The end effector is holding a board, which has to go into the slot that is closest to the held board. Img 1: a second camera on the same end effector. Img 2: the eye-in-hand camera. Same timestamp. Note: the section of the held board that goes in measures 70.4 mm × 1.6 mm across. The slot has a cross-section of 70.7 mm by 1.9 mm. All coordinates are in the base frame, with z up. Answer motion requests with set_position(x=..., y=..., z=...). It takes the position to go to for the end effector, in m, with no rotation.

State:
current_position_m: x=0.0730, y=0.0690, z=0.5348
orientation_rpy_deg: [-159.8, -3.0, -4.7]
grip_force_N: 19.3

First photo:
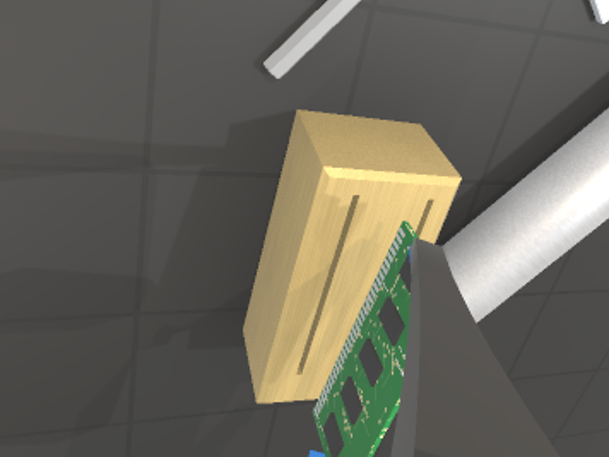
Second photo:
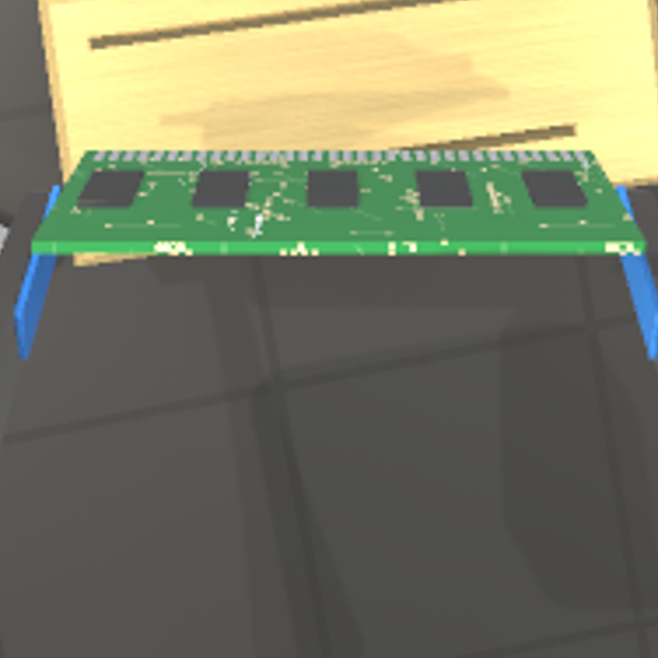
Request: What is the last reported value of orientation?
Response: [-159.8, -3.0, -4.7]

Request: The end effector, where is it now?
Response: x=0.0730, y=0.0690, z=0.5348

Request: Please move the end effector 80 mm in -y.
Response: set_position(x=0.0730, y=-0.0110, z=0.5348)
